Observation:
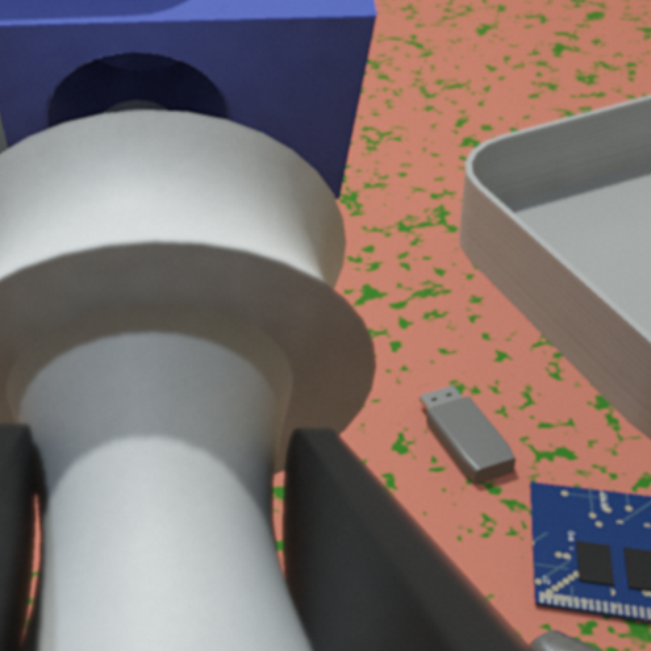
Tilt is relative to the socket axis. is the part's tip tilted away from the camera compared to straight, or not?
yes
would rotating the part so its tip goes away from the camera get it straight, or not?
no
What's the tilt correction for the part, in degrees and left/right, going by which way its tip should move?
3° right
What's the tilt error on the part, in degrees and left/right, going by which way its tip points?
3° left
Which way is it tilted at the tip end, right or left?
left
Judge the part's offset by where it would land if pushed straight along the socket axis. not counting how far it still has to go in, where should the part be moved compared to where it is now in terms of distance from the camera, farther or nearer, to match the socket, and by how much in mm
farther, 2.0 mm
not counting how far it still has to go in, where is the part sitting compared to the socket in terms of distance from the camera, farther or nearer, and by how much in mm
nearer, 2.0 mm
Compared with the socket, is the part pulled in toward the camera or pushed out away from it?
Pulled in
